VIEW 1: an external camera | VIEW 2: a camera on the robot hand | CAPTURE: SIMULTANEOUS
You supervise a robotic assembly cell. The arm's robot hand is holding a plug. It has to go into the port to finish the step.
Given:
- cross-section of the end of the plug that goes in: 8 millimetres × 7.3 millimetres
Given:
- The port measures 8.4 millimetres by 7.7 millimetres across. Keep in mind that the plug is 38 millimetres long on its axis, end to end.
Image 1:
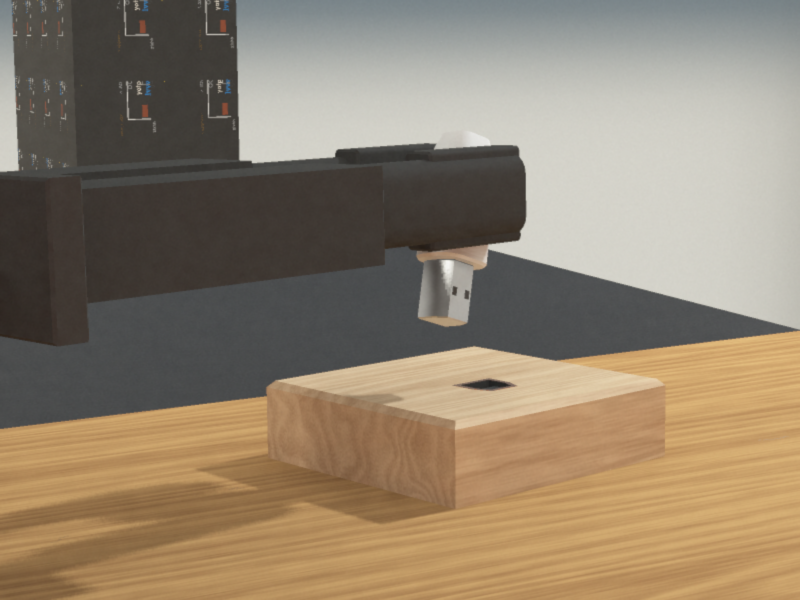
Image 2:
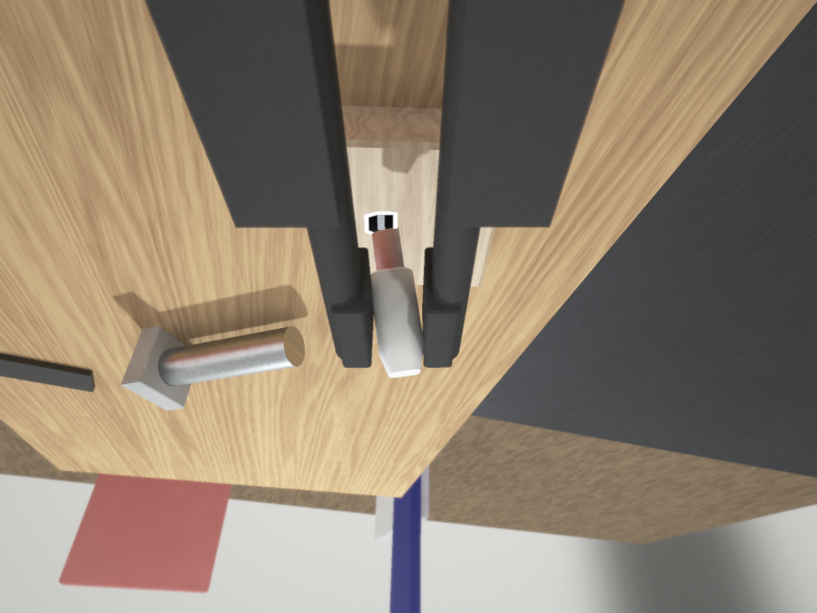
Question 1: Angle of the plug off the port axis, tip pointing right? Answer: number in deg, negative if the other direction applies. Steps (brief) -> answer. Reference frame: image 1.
Tip at [444, 321]
30 mm back along its center line: [460, 177]
If it were straight, that would be at [443, 171]
The difference has a component of 16.8 px right
At about 5.0 px/mm, that's 16.8 / 5.0 = 3.4 mm
Its tail end leans asin(3.4 / 30) = 7° that way, so its tip points left
Final answer: -7
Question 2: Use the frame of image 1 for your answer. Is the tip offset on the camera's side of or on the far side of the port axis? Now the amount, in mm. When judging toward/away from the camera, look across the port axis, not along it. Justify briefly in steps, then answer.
Image 1: tip at [444, 321], port at [487, 385]
Image 2: tip at [385, 235], port at [380, 224]
Let g be the gap along the axis, d the offset away from image 1's camera, and s the offset to the right in image 1
s ≈ -8.7 mm
In image 1 it looks 12.7 mm out along the axis: 0.98 g + 0.2 d = 12.7
In image 2 it looks 1.4 mm across the axis (right is positive): 0.77 d - 0.64 s = 1.4
Solving: g = 14.1 mm, d = -5.4 mm
Final answer: camera's side, 5.4 mm
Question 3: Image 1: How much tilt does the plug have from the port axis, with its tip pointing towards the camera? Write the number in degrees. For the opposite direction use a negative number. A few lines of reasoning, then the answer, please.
If it were straight, the plug would be seen about 81° from end-on
It's seen about 101° from end-on
Its tail end leans 101 - 81 = 20° away from the camera, so its tip points towards the camera
Final answer: 20
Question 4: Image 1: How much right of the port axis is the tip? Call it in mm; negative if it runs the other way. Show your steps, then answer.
Tip at [444, 321], port at [487, 385]
Gap along the axis ≈ 14.0 mm
Pushed straight in, it lands at [444, 390]
Its miss has a component of 42.8 px left
Scale that way ≈ 4.95 px/mm
Offset = 42.8 / 4.95 = 8.6 mm
Final answer: -8.6
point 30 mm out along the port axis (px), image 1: [487, 238]
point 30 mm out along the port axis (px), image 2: [375, 303]
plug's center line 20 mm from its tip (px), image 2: [395, 304]
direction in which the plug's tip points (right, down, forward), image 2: [-0.14, -0.95, 0.28]
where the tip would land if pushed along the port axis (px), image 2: [387, 200]
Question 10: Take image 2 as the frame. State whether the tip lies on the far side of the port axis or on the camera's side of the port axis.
camera's side
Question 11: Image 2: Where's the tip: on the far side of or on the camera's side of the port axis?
camera's side
